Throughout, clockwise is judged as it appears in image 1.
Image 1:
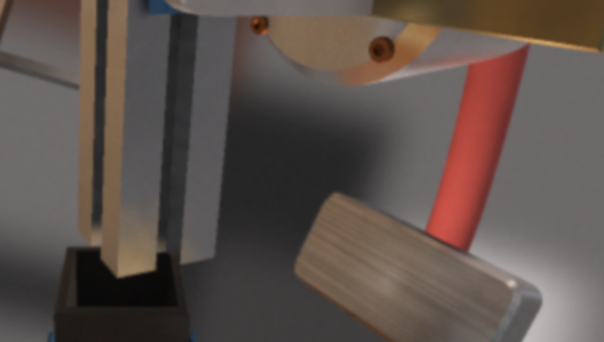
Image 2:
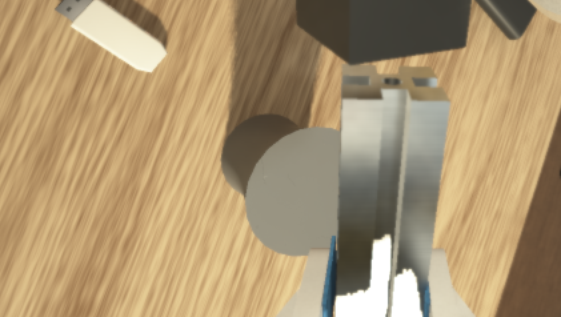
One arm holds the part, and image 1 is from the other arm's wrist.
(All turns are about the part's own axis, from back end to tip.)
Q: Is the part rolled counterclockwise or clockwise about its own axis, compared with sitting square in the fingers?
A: clockwise
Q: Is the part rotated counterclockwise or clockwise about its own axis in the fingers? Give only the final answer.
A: clockwise
